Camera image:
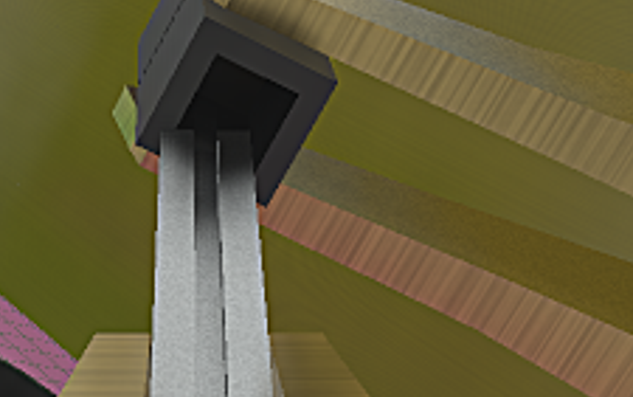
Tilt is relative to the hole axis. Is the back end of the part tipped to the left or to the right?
left
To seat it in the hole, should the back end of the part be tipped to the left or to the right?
right
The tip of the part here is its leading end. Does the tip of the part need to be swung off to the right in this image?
No.
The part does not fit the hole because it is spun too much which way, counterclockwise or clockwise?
counterclockwise
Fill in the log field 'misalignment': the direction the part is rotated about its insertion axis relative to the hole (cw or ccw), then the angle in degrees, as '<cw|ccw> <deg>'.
ccw 26.2
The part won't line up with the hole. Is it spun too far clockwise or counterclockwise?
It's spun 26.2° too far counterclockwise.
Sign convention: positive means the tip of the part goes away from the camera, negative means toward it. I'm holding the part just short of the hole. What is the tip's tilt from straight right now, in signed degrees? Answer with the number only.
-5.1
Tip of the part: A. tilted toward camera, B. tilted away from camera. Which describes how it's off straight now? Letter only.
A
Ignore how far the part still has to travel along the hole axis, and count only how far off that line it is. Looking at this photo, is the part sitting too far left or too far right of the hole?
It's sitting too far left.
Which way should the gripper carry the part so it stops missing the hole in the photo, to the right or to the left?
It should carry it to the right.
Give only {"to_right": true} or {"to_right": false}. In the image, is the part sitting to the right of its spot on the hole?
{"to_right": false}
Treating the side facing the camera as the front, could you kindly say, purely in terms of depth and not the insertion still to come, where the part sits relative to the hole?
Behind it
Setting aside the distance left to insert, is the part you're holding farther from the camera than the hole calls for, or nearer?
Farther
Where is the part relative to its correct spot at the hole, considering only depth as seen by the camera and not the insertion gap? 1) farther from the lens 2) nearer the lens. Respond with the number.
1
